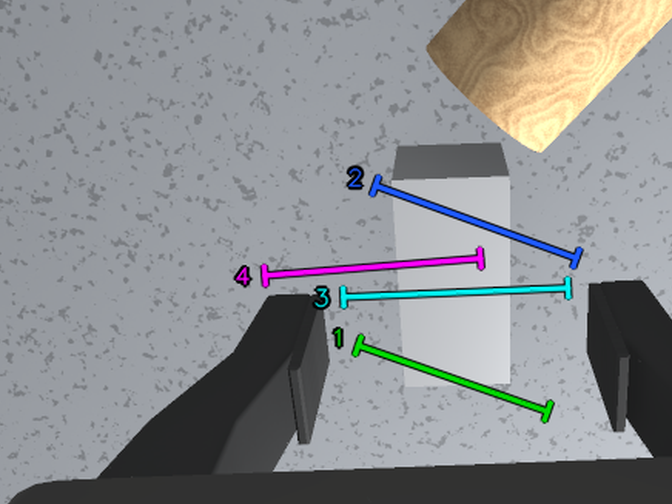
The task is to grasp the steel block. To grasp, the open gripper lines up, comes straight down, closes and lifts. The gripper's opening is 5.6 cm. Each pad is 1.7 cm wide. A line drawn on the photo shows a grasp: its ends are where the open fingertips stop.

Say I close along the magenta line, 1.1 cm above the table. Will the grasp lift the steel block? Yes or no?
No
